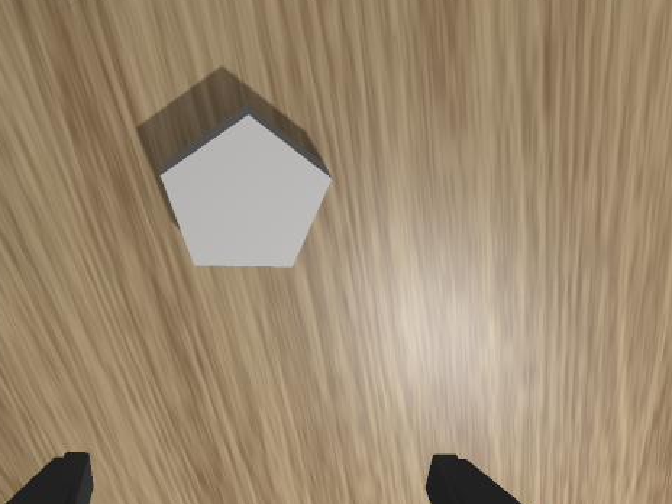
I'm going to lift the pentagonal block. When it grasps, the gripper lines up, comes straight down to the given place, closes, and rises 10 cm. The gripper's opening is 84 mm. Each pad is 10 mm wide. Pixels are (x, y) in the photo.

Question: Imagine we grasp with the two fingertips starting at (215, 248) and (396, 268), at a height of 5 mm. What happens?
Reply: A finger hits the pentagonal block on the way in.
